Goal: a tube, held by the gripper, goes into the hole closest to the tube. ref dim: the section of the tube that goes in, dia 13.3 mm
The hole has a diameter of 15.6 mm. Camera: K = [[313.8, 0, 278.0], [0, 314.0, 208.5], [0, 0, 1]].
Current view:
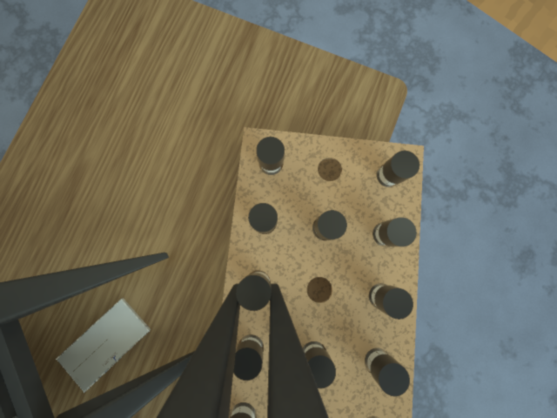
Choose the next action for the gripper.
It's lined up and straight, so slide it straight in.
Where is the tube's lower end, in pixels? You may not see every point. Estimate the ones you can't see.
(258, 282)
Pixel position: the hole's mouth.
(257, 283)
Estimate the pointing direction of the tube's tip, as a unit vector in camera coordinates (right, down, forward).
[-0.01, 0.13, 0.99]
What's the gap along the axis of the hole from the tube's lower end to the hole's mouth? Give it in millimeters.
Hard to tell from nearly end-on: roughly 0 to 20 mm. A side view would help.
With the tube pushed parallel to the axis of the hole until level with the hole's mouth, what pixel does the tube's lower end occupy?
(259, 282)
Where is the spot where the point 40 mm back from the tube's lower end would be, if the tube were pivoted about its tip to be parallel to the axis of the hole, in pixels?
(254, 291)
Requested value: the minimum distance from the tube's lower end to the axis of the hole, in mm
0.9 mm
